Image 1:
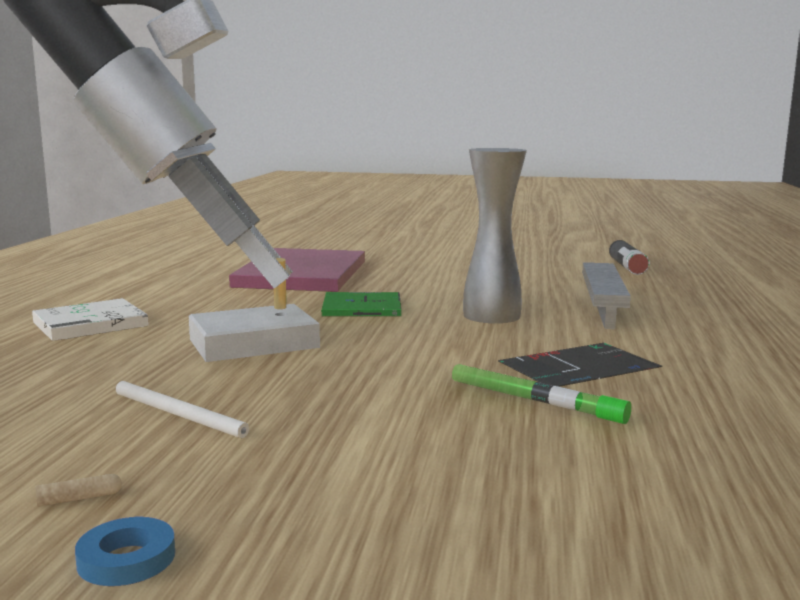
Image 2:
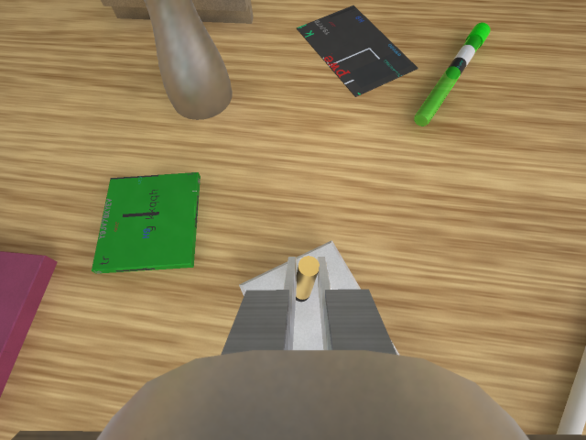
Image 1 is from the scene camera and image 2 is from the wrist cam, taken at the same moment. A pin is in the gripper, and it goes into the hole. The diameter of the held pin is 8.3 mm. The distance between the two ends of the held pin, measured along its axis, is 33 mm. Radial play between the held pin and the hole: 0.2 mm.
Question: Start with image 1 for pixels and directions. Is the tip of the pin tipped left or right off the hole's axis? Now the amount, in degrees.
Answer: Left, 0.3 deg
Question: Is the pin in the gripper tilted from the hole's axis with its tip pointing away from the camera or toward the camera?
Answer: Away
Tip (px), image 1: (280, 307)
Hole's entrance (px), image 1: (281, 314)
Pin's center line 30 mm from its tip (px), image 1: (279, 264)
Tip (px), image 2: (302, 290)
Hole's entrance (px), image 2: (301, 292)
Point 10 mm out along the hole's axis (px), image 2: (300, 287)
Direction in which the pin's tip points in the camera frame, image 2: [-0.05, 0.46, 0.89]
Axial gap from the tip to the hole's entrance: 5 mm
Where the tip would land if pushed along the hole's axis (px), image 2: (302, 293)
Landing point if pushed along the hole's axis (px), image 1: (280, 314)
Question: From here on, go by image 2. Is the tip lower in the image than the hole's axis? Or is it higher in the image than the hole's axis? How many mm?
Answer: 0 mm
